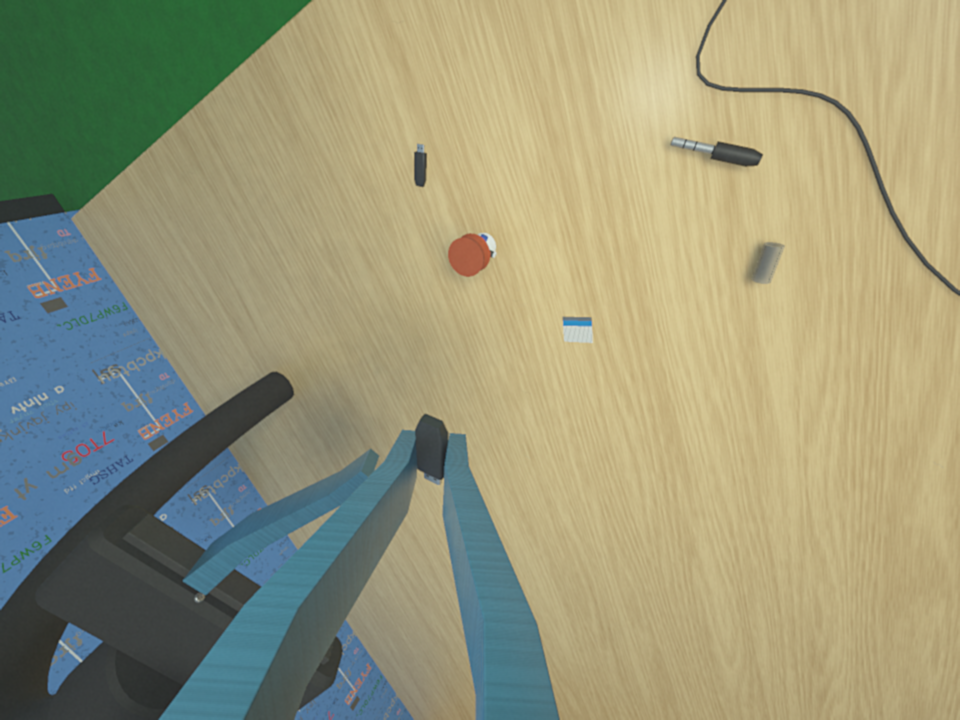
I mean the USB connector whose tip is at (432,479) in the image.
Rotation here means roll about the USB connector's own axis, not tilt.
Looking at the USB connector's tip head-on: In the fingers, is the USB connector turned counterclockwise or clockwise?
Counterclockwise
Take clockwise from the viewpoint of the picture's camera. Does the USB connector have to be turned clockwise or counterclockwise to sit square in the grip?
Counterclockwise
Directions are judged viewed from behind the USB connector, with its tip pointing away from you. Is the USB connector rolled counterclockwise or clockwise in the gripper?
Clockwise
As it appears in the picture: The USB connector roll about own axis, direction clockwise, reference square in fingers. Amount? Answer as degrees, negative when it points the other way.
24
